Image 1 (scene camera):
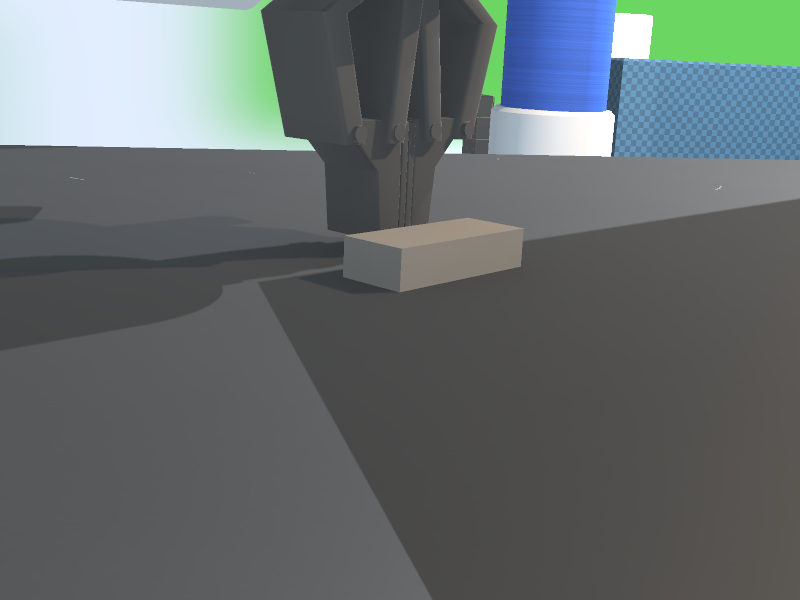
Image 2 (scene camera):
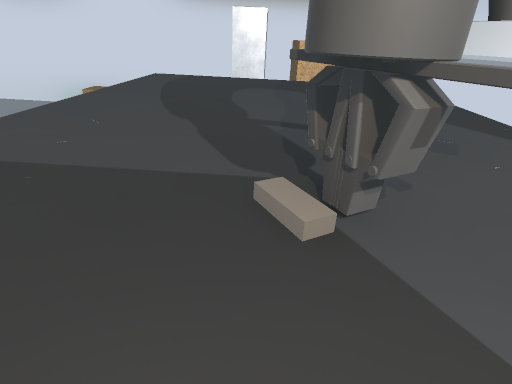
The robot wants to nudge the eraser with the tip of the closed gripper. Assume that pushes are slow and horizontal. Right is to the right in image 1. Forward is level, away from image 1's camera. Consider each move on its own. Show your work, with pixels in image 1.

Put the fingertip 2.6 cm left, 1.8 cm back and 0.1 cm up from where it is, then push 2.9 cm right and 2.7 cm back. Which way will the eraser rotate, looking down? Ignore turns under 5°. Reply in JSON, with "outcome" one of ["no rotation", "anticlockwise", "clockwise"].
Center of mass: (436, 251)
Path: (282, 233) to (385, 258)
Looking along the push, its line passes 2.0 cm right of the center of mass.
Pushing on the right turns it counterclockwise.
Answer: {"outcome": "anticlockwise"}

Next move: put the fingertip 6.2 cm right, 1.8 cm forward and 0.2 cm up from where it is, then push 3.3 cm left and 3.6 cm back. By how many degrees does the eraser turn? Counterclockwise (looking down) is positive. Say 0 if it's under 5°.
Center of mass: (436, 251)
Path: (574, 225) to (478, 242)
Looking along the push, its line passes 0.1 cm left of the center of mass.
That leaves almost no lever to turn it.
Answer: 0
